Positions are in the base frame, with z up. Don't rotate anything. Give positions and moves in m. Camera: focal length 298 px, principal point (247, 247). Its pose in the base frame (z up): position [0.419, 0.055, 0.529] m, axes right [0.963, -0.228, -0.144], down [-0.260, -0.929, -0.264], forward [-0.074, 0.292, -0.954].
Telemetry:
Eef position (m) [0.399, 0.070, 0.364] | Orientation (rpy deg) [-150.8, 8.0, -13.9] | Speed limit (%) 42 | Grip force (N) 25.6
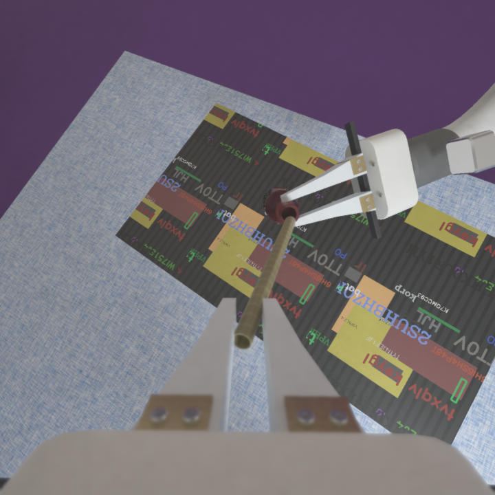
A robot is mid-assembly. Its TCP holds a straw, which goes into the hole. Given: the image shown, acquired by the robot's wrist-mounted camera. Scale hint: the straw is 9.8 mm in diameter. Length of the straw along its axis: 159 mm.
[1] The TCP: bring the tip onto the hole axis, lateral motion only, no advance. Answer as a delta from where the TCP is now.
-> [0.002, 0.004, 0.002]
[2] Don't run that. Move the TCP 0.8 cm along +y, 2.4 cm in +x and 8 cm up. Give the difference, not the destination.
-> [0.024, 0.008, 0.080]
